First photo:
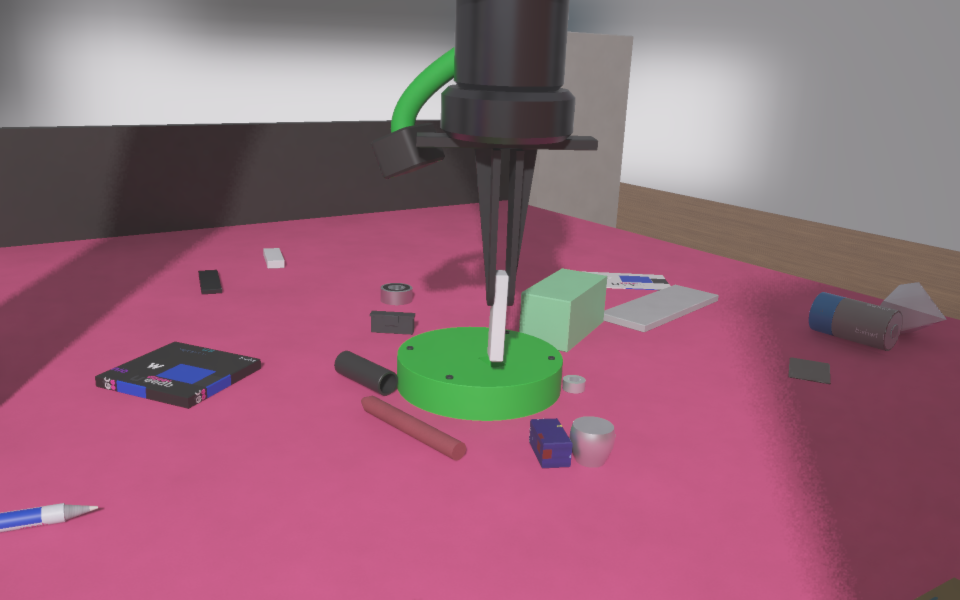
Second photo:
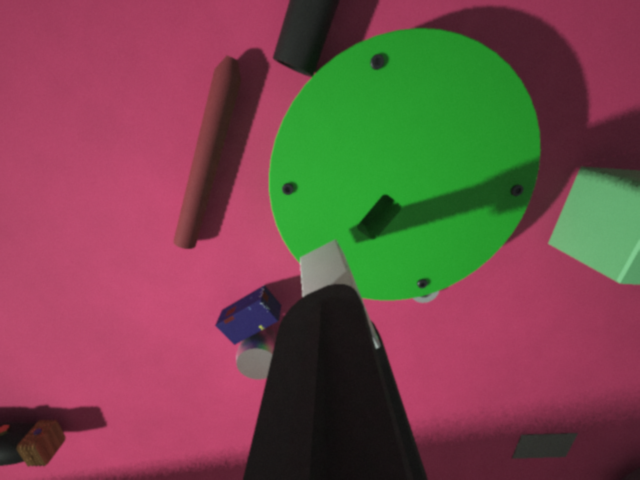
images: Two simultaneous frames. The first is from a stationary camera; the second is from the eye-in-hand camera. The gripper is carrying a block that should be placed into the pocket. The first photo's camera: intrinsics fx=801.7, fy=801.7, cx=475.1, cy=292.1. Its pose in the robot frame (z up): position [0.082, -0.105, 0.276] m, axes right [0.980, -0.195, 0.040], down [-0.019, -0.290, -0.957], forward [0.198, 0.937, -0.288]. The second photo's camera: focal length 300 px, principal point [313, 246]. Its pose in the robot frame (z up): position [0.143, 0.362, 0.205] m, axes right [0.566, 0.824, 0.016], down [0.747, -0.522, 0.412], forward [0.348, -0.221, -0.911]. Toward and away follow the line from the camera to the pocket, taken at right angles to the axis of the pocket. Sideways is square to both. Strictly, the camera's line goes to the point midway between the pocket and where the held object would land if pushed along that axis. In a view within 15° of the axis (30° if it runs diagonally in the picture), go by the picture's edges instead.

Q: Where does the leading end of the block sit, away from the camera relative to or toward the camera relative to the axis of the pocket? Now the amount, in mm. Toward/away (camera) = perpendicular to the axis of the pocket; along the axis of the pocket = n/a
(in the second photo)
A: away, 2 mm
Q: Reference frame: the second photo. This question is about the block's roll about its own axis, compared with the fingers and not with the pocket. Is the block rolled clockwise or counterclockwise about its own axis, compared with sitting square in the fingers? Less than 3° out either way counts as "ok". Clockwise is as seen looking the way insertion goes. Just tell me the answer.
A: ok
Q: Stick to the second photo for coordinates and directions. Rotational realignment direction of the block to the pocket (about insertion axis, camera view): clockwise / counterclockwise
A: counterclockwise
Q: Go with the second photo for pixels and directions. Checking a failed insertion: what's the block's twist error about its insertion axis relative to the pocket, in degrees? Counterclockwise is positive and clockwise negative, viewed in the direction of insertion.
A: -26°
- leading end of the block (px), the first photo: [494, 357]
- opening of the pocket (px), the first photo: [492, 361]
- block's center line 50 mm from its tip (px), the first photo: [500, 277]
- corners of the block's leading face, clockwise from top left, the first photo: [488, 353], [499, 353], [501, 361], [490, 361]
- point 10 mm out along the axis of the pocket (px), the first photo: [492, 346]
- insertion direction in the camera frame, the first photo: [-0.04, 0.96, 0.29]
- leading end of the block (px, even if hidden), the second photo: [321, 255]
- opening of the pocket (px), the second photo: [379, 217]
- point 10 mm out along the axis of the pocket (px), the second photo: [384, 225]
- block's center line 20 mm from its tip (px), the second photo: [328, 281]
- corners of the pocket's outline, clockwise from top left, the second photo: [384, 192], [403, 207], [373, 241], [355, 227]
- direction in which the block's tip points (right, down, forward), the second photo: [-0.08, -0.40, 0.91]
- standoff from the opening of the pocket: 13 mm
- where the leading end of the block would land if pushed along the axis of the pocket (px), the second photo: [320, 242]
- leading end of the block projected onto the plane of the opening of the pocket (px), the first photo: [493, 377]
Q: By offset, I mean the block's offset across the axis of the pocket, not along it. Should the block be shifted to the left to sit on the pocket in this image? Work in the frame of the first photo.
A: Yes
